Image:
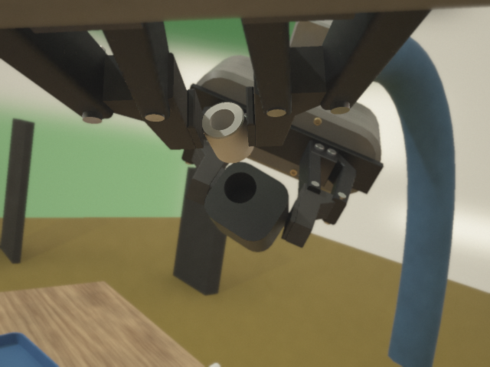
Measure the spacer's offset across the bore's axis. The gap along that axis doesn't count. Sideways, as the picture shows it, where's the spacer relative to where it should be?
Too far right

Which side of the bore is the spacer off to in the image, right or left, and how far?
Right, 3.1 mm

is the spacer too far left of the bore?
no

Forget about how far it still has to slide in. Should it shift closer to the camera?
No

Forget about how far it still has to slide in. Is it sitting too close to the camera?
Yes

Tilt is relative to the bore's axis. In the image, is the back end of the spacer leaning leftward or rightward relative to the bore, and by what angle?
Leftward, 5°

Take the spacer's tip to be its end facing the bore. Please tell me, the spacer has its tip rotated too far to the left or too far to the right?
Too far to the right.

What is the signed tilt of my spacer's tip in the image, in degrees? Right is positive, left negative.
5°

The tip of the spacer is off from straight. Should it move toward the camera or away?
away
